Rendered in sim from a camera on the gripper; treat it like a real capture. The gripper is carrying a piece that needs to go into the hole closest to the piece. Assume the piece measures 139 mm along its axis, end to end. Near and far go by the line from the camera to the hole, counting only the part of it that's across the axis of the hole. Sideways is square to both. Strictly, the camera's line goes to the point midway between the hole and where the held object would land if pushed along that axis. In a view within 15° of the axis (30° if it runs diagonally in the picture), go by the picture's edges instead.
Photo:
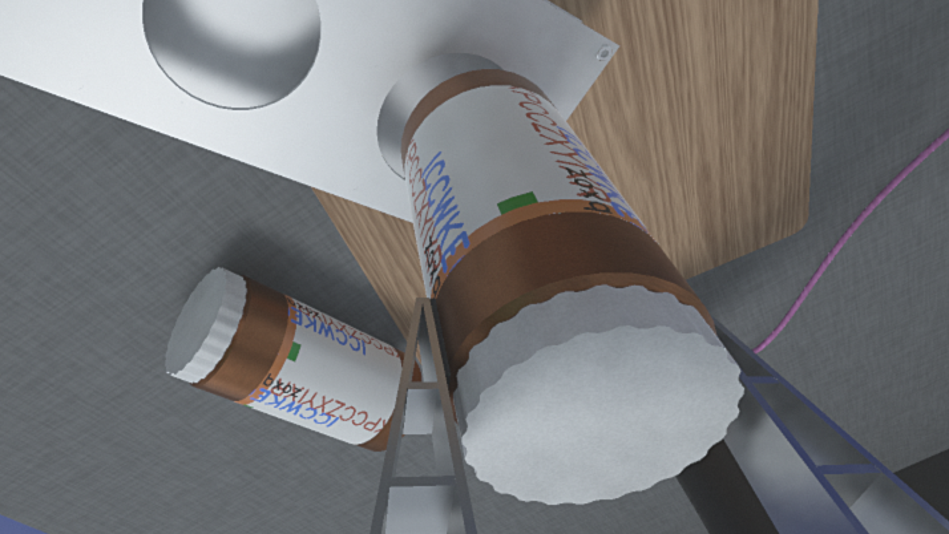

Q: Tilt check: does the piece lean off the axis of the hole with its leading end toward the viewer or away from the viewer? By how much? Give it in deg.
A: away, 4°
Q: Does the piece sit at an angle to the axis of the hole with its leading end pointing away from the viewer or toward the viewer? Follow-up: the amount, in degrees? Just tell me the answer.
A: away, 4°
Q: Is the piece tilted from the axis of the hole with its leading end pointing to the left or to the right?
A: right
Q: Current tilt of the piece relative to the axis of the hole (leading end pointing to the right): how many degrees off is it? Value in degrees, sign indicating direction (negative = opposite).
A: 5
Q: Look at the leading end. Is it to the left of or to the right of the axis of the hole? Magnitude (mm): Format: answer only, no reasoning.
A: right, 6.2 mm
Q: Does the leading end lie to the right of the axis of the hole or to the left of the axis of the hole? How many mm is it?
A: right, 6.2 mm
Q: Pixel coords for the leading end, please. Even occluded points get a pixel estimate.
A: (478, 144)
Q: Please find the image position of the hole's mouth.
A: (449, 125)
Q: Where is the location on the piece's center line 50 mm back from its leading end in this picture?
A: (506, 209)
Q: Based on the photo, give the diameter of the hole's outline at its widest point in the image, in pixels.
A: 150 px
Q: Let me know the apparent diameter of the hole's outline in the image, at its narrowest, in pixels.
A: 128 px
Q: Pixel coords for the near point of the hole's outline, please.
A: (412, 67)
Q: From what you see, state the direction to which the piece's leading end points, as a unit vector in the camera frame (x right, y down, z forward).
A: [-0.06, -0.58, 0.82]
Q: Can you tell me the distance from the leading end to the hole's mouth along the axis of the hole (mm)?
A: 25.1 mm
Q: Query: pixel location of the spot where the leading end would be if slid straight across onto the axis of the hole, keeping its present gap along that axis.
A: (465, 152)
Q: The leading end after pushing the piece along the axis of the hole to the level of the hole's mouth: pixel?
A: (461, 118)
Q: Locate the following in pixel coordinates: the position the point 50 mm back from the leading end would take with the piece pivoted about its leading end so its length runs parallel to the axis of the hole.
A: (521, 210)
